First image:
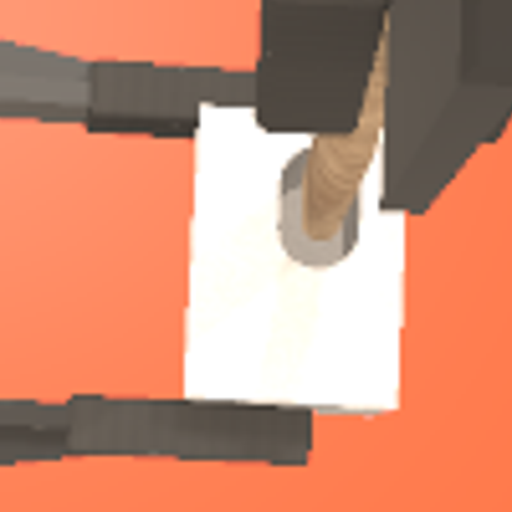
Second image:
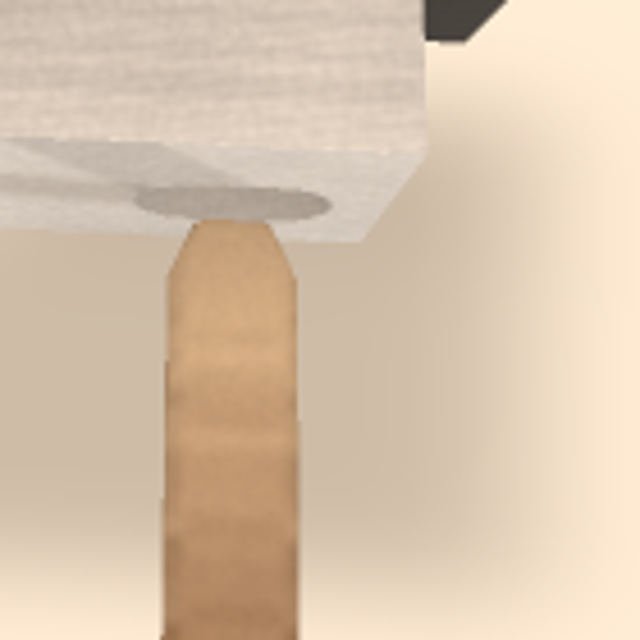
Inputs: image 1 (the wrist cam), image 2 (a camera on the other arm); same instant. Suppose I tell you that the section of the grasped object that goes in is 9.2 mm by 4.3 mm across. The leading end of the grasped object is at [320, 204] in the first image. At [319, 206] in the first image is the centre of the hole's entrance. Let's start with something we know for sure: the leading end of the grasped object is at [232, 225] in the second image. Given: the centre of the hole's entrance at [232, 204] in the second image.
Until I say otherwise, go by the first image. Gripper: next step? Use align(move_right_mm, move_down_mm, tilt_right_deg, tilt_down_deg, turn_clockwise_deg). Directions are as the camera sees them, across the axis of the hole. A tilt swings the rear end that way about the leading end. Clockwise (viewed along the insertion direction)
align(0.0, 0.0, 0, 0, 0)
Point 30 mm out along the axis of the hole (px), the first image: [333, 169]
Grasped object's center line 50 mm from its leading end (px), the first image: [345, 134]
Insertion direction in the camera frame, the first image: [0.01, 0.12, 0.99]
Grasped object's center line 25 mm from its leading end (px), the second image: [230, 586]
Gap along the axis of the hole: 1.6 mm
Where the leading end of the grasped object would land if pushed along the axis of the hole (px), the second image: [232, 204]
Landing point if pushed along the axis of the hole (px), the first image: [319, 206]
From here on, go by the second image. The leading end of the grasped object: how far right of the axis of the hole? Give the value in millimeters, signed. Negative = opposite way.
0.0
